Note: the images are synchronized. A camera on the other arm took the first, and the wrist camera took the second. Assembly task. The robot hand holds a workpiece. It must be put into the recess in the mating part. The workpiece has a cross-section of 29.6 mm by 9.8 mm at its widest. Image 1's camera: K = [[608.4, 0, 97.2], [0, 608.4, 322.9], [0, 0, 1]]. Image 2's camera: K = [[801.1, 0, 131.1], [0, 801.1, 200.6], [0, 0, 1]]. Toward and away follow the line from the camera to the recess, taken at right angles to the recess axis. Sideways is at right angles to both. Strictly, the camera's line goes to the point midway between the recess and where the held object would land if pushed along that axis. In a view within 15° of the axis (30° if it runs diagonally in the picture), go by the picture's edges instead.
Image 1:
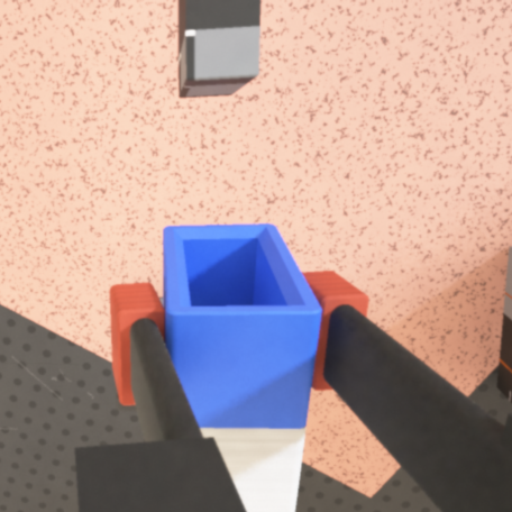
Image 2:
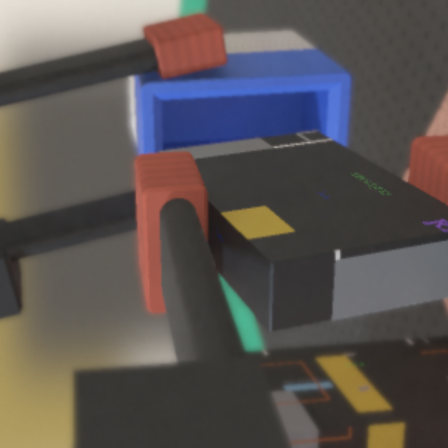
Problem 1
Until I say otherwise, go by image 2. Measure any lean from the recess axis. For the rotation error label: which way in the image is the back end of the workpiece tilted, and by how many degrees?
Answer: Right, 11°
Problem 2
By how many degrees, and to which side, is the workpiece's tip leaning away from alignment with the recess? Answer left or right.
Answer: 11 degrees, left
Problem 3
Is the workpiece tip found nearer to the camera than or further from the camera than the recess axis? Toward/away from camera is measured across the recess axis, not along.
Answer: nearer
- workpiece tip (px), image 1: (212, 89)
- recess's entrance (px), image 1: (229, 260)
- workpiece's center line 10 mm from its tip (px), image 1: (213, 20)
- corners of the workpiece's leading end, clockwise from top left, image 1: (186, 80), (259, 76), (232, 95), (178, 98)
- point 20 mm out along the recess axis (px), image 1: (234, 157)
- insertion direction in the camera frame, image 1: [0.05, 0.89, 0.46]
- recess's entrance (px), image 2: (246, 134)
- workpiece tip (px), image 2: (238, 166)
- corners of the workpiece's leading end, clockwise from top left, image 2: (157, 150), (316, 129), (313, 181), (159, 204)
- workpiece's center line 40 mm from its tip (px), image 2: (357, 261)
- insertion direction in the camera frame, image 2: [-0.07, -0.38, 0.92]
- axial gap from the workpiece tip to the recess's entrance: 32.8 mm
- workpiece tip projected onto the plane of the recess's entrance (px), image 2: (209, 114)
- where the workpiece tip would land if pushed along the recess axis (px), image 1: (205, 277)
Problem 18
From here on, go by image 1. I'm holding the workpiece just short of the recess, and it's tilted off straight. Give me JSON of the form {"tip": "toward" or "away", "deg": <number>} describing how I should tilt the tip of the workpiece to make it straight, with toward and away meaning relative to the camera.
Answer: {"tip": "away", "deg": 12}
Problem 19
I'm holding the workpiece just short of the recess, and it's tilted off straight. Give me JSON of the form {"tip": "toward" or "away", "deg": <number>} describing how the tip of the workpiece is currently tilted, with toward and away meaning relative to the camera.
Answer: {"tip": "toward", "deg": 12}
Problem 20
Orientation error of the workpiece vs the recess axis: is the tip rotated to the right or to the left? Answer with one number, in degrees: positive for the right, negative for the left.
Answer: 2
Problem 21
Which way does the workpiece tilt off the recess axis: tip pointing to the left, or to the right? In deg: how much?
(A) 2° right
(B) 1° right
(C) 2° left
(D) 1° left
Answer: A
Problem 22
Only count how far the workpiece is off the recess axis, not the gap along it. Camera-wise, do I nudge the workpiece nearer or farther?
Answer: farther
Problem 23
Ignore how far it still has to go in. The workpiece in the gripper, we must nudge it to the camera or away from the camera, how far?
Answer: Away from the camera, 8.6 mm.
